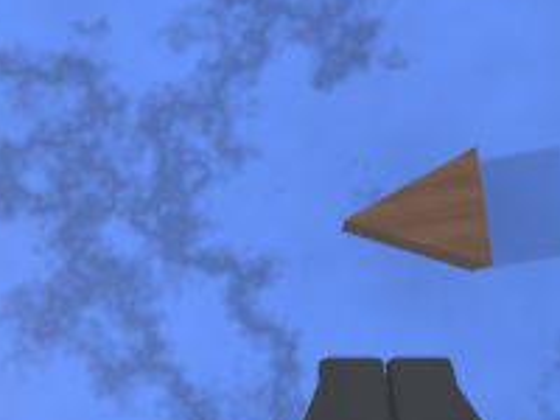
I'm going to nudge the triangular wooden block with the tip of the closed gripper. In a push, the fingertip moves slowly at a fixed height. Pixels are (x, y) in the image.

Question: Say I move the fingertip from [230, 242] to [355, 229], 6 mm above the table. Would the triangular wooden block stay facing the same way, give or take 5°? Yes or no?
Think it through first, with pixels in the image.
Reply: In the image, it goes mostly right.
The center of mass is at [430, 216]. Projected to the push's height, it's at [425, 220].
The push's line passes through the center of mass.
Pushing right, through the center of mass, slides it with almost no turn.
Answer: Yes
